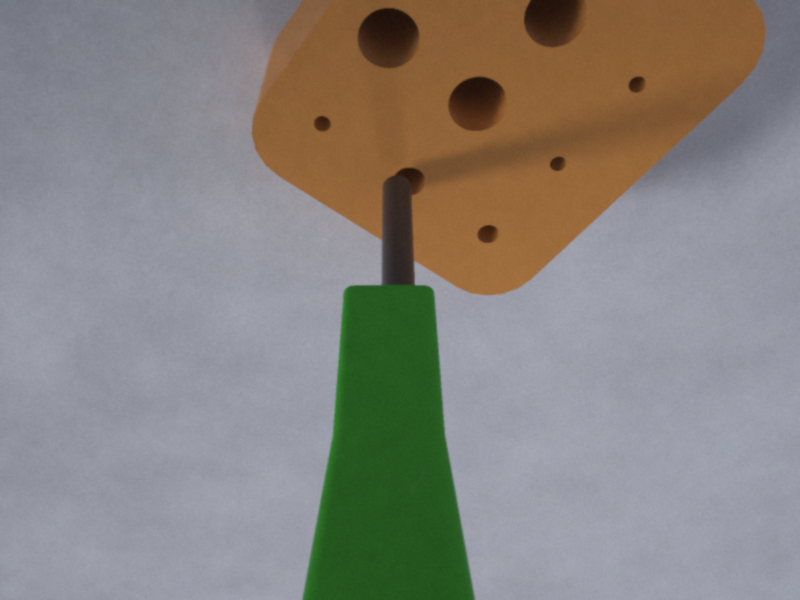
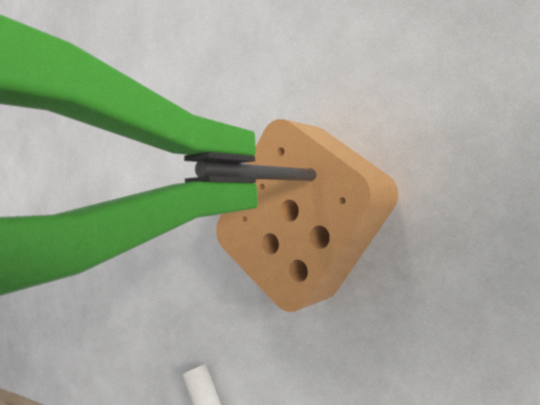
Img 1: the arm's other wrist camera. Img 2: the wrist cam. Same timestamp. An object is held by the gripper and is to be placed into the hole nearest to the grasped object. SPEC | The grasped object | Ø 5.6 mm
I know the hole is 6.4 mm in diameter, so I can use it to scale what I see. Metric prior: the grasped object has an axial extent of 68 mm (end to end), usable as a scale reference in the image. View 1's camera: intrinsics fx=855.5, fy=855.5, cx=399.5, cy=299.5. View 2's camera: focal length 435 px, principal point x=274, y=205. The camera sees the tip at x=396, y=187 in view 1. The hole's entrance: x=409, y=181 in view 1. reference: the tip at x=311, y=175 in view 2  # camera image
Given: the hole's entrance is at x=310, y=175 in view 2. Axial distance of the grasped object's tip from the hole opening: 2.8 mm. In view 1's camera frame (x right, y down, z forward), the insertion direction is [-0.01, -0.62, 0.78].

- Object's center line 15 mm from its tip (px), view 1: x=397, y=231

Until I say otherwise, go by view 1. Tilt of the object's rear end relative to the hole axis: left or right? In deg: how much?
0.0°
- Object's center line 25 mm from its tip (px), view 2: x=278, y=173
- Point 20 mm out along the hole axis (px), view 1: x=411, y=240
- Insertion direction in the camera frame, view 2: [0.60, -0.03, 0.80]
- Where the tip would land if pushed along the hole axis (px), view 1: x=396, y=180
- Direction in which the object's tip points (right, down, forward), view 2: [0.60, -0.03, 0.80]

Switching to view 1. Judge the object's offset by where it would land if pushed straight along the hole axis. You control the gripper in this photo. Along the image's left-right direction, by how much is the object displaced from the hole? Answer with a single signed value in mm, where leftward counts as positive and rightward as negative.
+2.4 mm

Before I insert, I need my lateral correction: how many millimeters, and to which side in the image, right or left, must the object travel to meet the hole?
2.4 mm, right
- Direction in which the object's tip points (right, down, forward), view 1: [-0.01, -0.62, 0.78]
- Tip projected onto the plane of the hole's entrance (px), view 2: x=314, y=175
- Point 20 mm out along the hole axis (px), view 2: x=284, y=173
